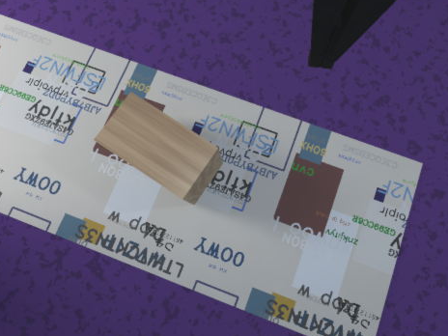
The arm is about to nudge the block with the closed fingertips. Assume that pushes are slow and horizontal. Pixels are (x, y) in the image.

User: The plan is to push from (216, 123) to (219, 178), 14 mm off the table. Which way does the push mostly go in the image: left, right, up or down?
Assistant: down

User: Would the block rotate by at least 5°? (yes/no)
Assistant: yes
